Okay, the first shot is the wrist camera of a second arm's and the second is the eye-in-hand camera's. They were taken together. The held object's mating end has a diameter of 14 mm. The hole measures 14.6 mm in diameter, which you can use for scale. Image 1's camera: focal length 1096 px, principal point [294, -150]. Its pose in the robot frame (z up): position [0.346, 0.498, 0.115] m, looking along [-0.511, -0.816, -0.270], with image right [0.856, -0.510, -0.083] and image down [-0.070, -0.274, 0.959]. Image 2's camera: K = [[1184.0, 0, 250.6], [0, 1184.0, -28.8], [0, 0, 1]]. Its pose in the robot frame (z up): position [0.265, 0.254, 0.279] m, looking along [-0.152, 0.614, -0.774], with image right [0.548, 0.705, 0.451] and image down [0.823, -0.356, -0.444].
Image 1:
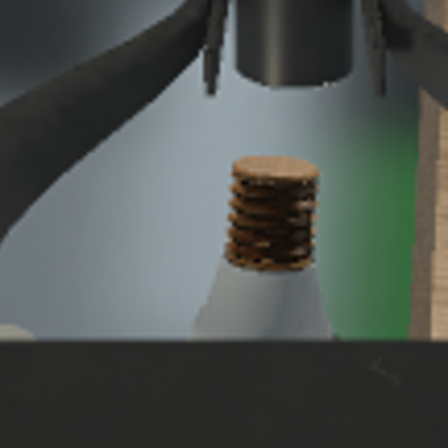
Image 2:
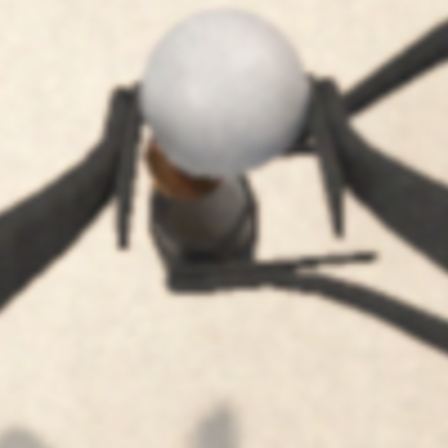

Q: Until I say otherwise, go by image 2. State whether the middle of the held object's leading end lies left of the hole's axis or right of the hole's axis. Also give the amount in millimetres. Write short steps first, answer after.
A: Leading end at [185, 159], hole at [200, 197]
Gap along the axis ≈ 17.0 mm
Pushed straight in, it lands at [189, 183]
Its miss has a component of 11.2 px left
Scale that way ≈ 5.88 px/mm
Offset = 11.2 / 5.88 = 1.9 mm
=> 1.9 mm left
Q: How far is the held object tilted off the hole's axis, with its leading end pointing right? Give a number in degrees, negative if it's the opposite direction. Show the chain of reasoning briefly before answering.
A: Leading end at [185, 159]
30 mm back along its center line: [226, 88]
If it were straight, that would be at [175, 105]
The difference has a component of 50.1 px right
At about 7.43 px/mm, that's 50.1 / 7.43 = 6.7 mm
Its back end leans asin(6.7 / 30) = 13° that way, so its leading end points left
=> -13
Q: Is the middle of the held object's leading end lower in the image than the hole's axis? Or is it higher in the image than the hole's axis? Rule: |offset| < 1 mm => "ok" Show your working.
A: Leading end at [185, 159], hole at [200, 197]
Gap along the axis ≈ 17.0 mm
Pushed straight in, it lands at [189, 183]
Its miss has a component of 14.6 px up in the image
Scale that way ≈ 5.85 px/mm
Offset = 14.6 / 5.85 = 2.5 mm
=> Higher
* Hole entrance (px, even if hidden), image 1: [294, 66]
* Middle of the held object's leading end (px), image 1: [276, 165]
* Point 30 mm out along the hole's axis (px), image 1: [293, 249]
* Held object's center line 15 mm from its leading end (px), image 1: [268, 264]
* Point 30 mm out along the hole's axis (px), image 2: [194, 154]
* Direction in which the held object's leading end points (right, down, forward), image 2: [-0.23, 0.46, 0.86]
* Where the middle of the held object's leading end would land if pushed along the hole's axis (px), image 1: [276, 61]
